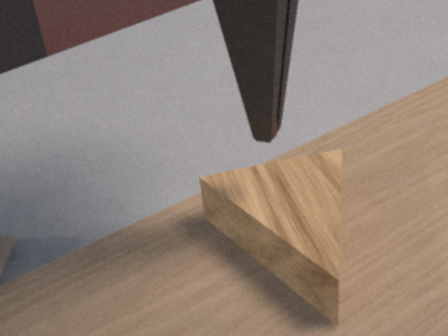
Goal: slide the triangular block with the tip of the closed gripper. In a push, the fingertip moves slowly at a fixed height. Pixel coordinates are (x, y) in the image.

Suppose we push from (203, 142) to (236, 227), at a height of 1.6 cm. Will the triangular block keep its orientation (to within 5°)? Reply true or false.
false
